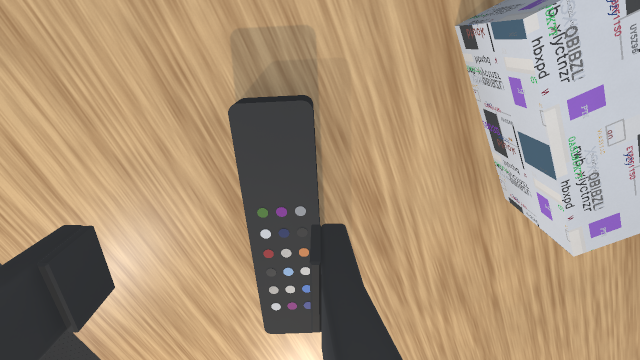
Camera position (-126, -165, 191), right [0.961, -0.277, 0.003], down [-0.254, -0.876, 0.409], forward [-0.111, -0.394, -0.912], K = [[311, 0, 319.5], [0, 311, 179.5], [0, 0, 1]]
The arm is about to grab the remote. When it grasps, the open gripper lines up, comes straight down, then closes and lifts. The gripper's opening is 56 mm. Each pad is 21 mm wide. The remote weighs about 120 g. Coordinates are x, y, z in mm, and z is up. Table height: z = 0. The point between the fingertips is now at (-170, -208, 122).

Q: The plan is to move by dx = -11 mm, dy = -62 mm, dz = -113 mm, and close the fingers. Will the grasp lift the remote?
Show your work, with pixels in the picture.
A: Open fingertips: (244, 227) and (326, 226)
Their height above the table: 9 mm
Way in: clear.
The fingers overlap it by 10 mm from their tips.
Width at the pads: 47 mm
Once gripped, the pads press on it head-on.
Weight: about 120 g
Center of mass: (285, 230), 2 mm horizontally from the middle of where it's gripped
The pads can hold that.
Answer: Yes.

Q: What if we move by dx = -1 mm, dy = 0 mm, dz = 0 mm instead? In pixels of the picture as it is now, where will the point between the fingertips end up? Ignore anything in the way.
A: (204, 257)

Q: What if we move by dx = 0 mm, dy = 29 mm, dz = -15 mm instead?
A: (182, 142)

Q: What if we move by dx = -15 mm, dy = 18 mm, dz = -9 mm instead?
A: (141, 198)

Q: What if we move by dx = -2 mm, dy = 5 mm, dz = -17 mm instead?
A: (213, 211)
